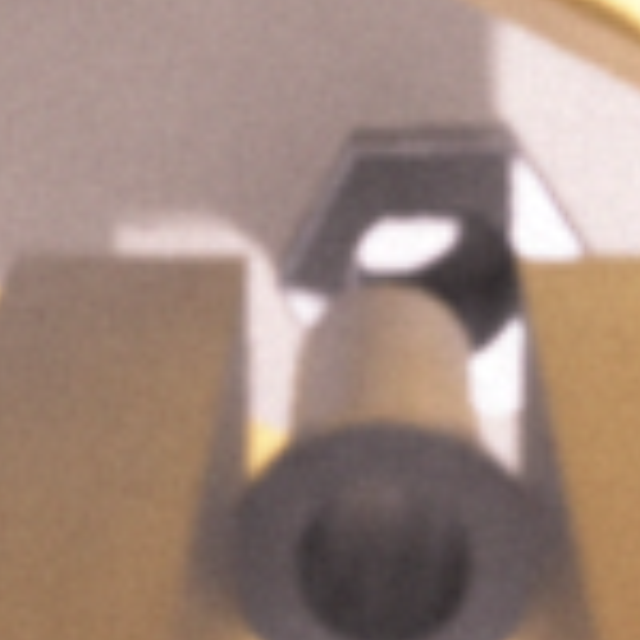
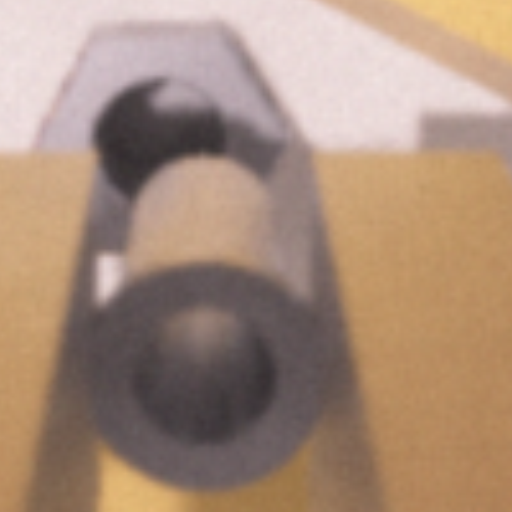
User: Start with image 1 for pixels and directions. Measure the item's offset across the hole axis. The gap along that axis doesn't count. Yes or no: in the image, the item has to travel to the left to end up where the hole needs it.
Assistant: No
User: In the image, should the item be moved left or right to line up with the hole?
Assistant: Right
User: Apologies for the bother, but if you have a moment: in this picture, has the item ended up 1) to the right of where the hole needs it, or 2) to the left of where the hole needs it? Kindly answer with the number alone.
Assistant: 2
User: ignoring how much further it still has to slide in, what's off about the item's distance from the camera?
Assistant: it's too close
